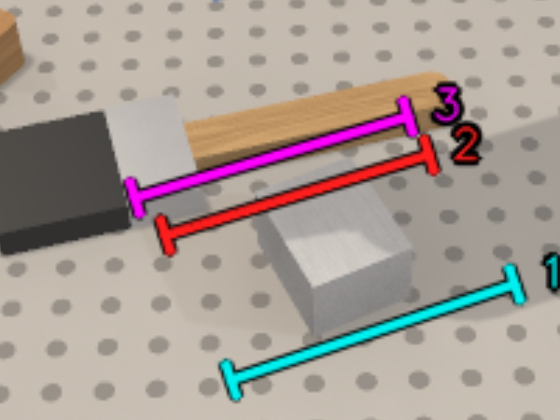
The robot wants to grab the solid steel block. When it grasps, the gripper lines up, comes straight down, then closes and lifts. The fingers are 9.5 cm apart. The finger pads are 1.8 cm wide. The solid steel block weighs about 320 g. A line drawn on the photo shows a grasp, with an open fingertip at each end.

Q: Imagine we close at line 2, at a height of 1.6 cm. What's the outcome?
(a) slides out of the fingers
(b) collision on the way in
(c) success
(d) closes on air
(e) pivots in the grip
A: c
